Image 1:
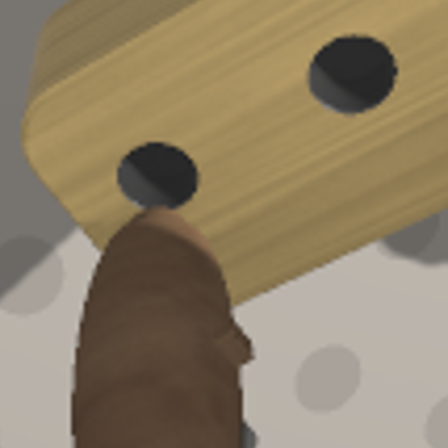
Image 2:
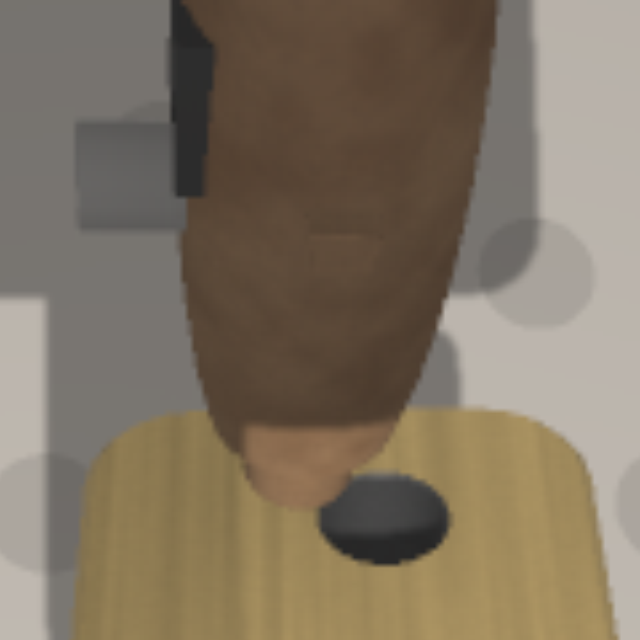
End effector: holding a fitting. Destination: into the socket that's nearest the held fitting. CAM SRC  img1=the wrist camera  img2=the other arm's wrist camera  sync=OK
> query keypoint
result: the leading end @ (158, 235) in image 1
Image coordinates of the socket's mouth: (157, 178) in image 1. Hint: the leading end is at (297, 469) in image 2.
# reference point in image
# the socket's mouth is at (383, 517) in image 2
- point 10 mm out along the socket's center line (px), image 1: (152, 239)
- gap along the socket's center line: 1.0 mm
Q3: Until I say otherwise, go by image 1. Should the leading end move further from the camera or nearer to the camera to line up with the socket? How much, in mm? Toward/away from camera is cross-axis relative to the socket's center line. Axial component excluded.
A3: nearer, 6.6 mm
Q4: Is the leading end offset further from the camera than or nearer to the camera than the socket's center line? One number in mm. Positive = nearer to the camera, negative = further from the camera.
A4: -6.6
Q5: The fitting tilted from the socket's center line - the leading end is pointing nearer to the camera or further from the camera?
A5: further
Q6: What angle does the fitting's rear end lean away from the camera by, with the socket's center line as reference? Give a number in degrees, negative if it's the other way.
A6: -7
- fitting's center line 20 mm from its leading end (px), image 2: (319, 229)
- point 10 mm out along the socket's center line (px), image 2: (388, 397)
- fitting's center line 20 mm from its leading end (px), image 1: (157, 345)
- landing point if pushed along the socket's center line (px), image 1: (159, 229)
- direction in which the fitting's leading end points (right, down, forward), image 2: [-0.08, 0.53, 0.85]
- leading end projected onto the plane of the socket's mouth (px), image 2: (297, 480)
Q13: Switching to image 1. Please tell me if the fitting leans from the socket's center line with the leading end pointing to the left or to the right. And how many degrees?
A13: left, 2°
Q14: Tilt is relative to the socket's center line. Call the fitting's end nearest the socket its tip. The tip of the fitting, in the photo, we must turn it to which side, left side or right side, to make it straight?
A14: right
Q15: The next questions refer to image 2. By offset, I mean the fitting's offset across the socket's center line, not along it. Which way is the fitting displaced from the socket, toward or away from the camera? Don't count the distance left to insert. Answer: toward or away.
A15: away
